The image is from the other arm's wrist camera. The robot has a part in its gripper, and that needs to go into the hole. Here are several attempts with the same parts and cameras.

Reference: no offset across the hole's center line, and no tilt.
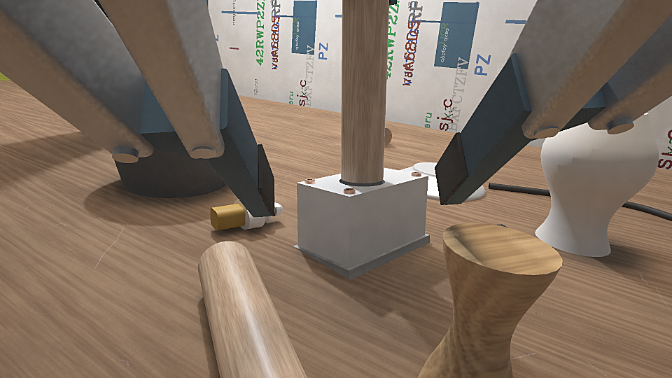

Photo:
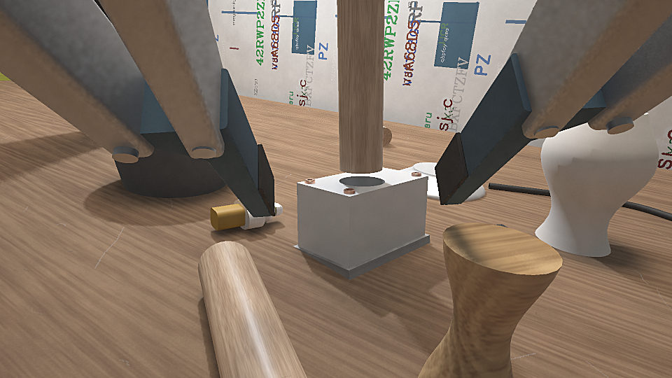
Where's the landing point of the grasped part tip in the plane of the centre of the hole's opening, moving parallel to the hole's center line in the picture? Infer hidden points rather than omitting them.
(360, 181)

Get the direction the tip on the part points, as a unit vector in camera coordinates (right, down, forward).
[0.02, 0.96, 0.27]

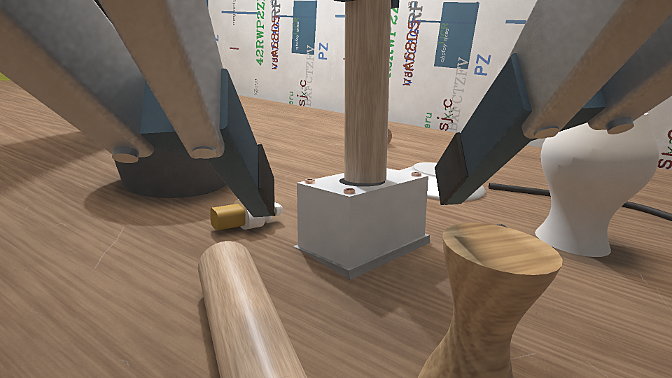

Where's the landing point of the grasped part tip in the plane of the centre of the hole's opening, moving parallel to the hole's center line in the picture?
(365, 180)

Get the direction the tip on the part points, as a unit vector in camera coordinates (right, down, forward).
[0.00, 0.97, 0.22]

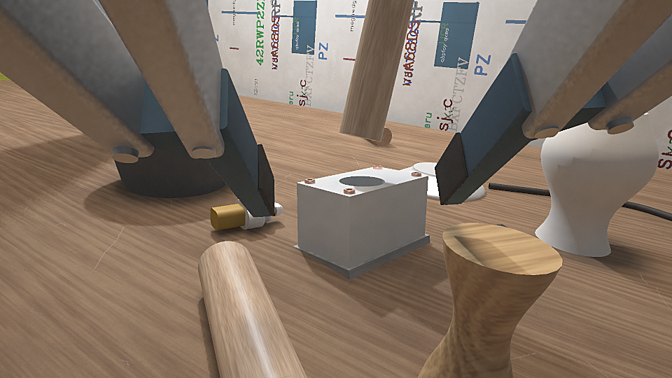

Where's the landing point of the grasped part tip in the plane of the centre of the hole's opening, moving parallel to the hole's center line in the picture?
(359, 179)

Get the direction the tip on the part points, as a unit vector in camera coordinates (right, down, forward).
[-0.22, 0.97, 0.12]

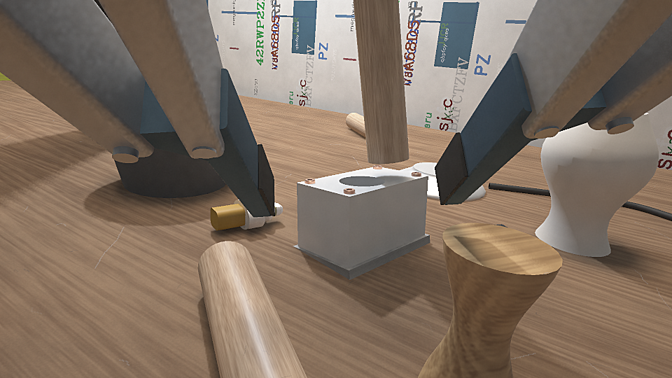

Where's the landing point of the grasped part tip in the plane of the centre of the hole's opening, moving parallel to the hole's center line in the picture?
(387, 177)

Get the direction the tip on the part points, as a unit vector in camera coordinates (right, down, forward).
[0.11, 0.96, 0.24]

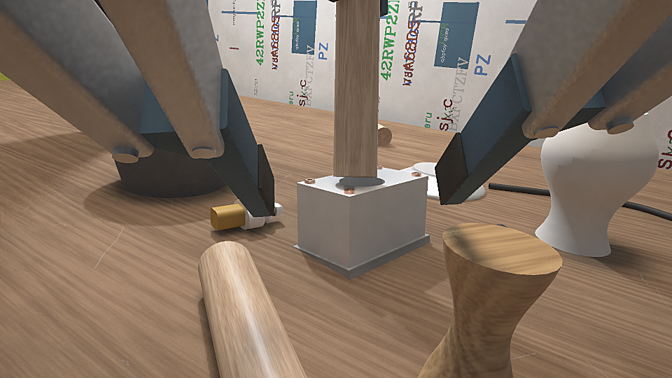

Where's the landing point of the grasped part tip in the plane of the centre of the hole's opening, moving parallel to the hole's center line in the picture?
(354, 184)

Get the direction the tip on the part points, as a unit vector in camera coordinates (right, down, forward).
[-0.02, 1.00, -0.01]

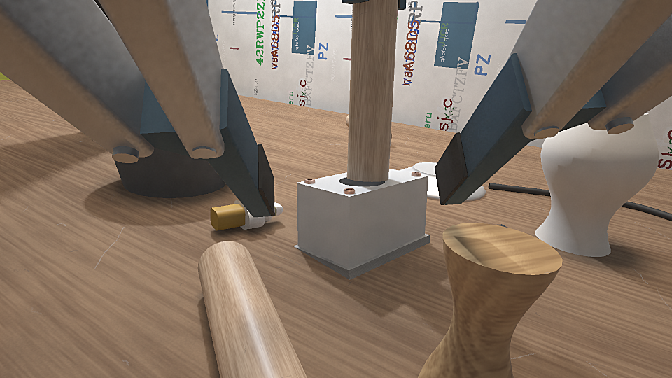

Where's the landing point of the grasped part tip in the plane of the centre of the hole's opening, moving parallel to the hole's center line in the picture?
(367, 179)

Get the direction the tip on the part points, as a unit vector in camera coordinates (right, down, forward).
[-0.03, 0.98, 0.20]

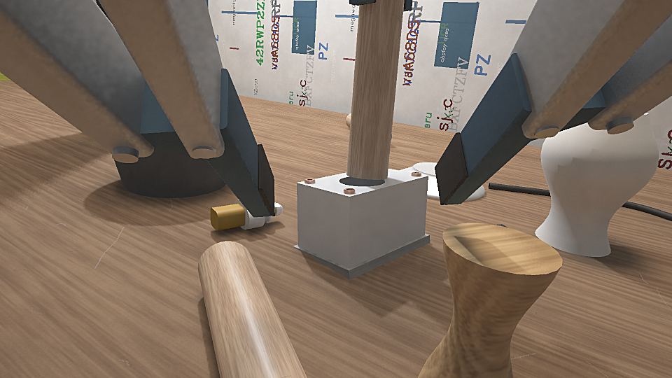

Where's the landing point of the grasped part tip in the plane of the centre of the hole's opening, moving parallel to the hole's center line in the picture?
(366, 178)

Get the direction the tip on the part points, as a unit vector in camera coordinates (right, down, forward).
[-0.07, 0.98, 0.18]
